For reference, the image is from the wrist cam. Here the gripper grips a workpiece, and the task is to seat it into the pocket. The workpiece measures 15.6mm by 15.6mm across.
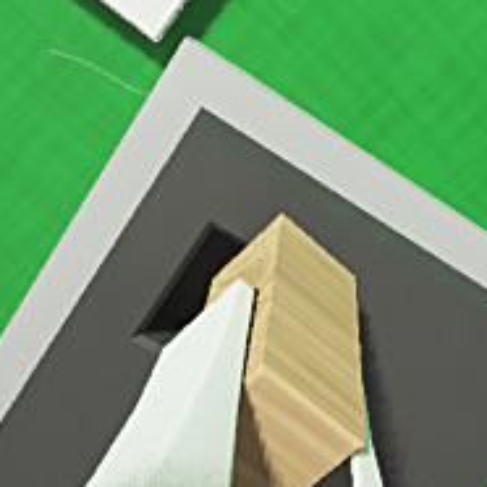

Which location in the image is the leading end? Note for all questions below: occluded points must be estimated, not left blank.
(284, 276)
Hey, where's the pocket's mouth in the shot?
(235, 319)
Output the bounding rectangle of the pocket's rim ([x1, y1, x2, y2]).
[139, 229, 331, 402]
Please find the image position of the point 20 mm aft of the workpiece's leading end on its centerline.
(277, 346)
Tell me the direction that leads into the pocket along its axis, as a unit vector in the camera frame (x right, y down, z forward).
[-0.07, -0.33, 0.94]
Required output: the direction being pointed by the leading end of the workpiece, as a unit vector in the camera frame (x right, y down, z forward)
[-0.04, -0.41, 0.91]
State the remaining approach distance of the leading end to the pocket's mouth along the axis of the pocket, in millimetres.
8 mm
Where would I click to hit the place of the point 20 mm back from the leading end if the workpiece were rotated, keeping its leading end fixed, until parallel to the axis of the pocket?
(281, 335)
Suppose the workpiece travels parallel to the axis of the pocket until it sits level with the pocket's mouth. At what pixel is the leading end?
(285, 256)
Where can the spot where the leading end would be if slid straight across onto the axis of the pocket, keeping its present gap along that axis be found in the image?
(231, 342)
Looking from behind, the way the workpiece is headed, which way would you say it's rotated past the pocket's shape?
Clockwise.
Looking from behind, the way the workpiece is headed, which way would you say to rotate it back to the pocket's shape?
Counterclockwise.
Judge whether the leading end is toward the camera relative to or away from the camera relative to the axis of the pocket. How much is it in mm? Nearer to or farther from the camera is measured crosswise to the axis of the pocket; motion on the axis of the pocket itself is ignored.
13 mm toward
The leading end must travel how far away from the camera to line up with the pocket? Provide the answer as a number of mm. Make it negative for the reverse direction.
13
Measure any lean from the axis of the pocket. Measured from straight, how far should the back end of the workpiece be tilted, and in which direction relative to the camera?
5°, toward the camera
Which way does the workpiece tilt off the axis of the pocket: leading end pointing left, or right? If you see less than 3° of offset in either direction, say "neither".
neither
